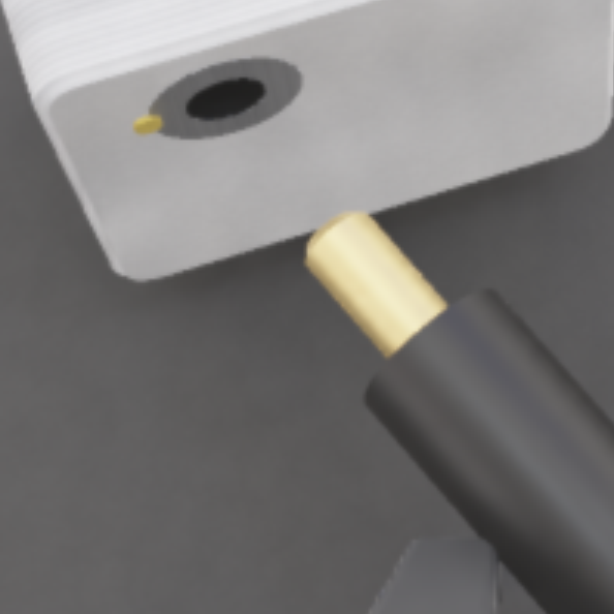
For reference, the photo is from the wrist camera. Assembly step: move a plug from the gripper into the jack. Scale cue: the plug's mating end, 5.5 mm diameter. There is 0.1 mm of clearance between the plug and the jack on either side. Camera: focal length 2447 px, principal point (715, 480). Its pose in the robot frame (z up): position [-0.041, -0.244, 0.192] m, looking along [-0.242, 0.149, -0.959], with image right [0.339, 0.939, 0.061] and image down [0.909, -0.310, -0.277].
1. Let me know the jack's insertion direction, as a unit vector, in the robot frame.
[-1.00, 0.00, 0.00]

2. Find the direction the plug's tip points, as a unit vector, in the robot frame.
[-0.93, -0.37, 0.03]

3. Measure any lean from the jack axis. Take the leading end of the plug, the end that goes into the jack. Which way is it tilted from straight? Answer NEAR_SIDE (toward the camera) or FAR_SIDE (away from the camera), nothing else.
NEAR_SIDE

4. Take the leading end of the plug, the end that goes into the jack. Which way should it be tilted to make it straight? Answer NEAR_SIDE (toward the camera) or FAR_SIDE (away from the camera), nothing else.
FAR_SIDE
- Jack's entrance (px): (225, 98)
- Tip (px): (329, 231)
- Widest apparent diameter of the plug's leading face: 56 px
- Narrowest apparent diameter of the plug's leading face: 18 px
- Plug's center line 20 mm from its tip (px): (516, 445)
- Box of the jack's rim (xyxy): [185, 77, 265, 119]
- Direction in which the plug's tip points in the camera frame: [-0.66, -0.74, 0.14]
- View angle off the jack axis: 64°
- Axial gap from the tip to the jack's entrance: 11.8 mm
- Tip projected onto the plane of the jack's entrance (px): (279, 83)
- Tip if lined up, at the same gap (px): (275, 248)
